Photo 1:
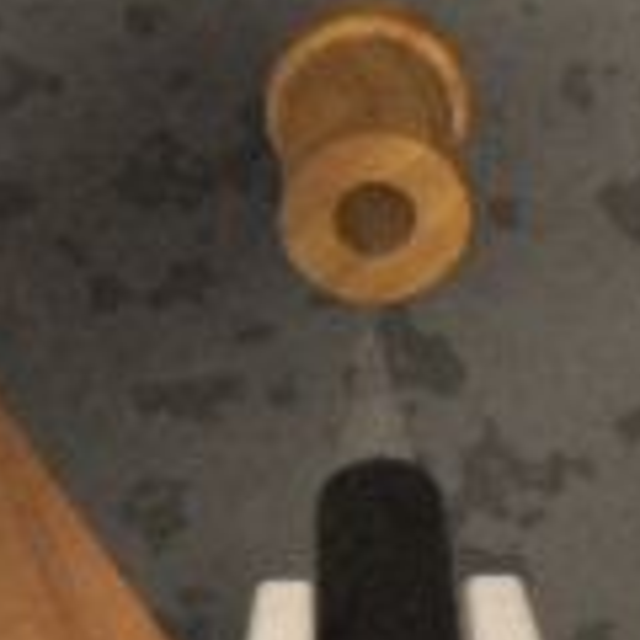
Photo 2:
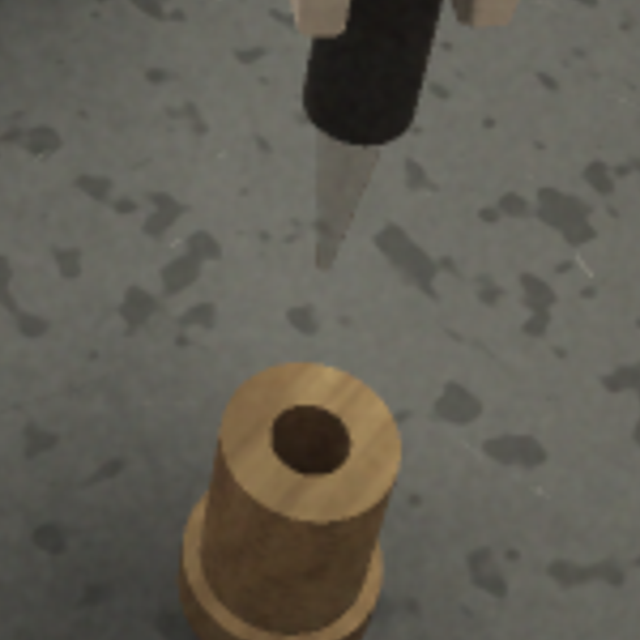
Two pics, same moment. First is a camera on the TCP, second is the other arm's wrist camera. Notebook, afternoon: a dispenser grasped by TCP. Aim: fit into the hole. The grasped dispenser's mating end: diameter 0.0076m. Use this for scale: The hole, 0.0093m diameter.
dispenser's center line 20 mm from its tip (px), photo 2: (349, 143)
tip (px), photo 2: (323, 264)
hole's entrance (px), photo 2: (310, 439)
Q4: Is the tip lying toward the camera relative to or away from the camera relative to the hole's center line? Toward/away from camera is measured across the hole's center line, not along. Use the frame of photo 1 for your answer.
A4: toward
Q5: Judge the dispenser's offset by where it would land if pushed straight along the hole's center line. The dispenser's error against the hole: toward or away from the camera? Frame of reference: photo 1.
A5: Toward
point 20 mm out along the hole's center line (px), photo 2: (334, 338)
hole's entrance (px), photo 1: (374, 218)
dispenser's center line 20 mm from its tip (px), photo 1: (377, 466)
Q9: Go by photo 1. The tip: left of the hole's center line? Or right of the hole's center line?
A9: left
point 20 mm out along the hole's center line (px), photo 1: (382, 319)
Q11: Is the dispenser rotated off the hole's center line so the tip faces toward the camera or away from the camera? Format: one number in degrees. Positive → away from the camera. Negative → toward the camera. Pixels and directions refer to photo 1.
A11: 0.0
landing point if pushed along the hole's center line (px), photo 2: (290, 413)
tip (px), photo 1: (370, 335)
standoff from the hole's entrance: 28.4 mm
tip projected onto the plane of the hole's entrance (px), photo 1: (360, 189)
